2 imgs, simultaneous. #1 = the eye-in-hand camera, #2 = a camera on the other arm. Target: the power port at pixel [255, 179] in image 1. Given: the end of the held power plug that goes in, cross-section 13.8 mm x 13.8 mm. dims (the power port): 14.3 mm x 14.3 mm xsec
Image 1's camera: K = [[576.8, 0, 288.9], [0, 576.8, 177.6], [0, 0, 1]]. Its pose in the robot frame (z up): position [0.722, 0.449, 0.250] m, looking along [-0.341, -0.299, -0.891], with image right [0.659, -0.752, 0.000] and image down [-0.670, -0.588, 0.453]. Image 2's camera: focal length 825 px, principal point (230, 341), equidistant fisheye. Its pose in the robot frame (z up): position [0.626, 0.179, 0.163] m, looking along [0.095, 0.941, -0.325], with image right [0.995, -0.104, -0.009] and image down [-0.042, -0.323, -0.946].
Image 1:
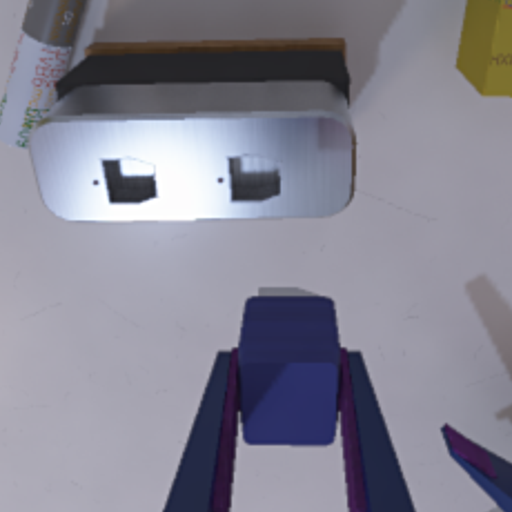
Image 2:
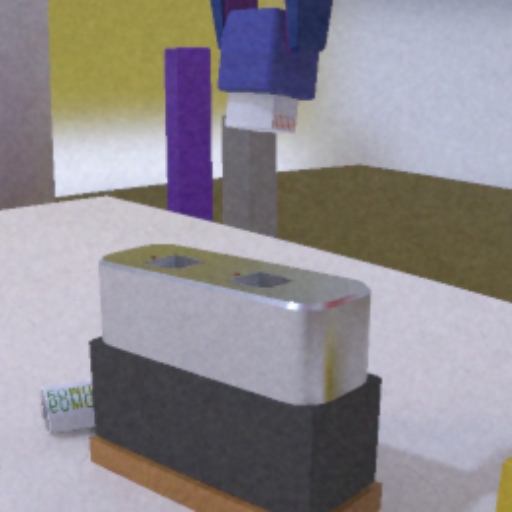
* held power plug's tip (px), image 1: (289, 313)
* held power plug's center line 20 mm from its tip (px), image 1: (289, 368)
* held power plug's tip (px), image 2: (262, 130)
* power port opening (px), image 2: (262, 280)
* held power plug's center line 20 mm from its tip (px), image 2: (270, 54)
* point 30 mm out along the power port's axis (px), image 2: (262, 177)
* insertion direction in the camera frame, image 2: [0.01, 0.95, 0.33]
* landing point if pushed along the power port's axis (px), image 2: (262, 294)
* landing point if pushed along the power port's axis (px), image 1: (289, 213)
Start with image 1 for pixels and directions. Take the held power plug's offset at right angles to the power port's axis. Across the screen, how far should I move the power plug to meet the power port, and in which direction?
10.6 mm to the left
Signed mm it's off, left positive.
-10.6 mm
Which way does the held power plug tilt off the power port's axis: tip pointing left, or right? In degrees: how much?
1° right
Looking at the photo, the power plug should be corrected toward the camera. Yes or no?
Yes
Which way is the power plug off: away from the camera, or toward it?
away
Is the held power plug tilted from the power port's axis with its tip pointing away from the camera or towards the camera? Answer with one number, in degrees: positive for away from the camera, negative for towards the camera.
9
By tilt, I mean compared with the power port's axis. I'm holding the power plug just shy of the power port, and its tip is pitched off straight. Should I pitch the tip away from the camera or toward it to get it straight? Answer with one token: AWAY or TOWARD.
TOWARD
